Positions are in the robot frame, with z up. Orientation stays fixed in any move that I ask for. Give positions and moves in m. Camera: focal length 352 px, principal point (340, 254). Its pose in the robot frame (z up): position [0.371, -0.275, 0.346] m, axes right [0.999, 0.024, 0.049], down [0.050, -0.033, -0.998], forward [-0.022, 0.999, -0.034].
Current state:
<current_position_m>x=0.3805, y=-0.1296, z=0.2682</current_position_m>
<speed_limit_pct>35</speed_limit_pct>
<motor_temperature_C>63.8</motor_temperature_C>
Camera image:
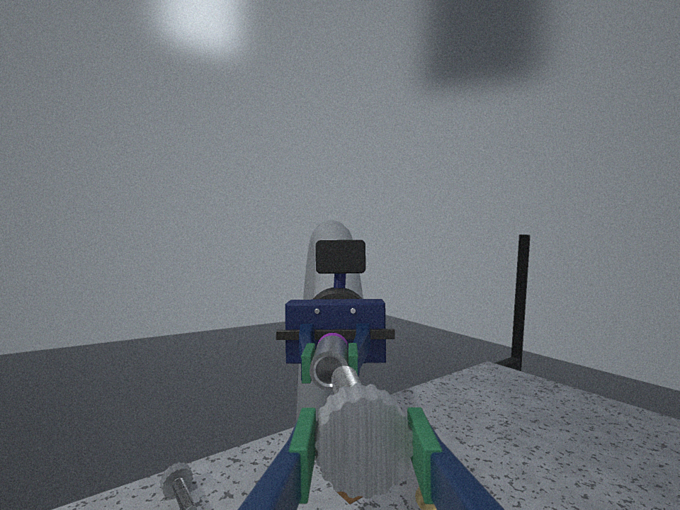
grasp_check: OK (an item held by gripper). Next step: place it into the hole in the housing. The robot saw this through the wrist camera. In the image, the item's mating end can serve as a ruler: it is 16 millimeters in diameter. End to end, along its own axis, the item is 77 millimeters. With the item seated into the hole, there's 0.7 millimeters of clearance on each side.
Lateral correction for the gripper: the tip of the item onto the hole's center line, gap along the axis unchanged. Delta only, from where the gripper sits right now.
x=-0.0097, y=0.0000, z=-0.0003
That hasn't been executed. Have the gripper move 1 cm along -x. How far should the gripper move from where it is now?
x=-0.0100, y=0.0000, z=0.0000
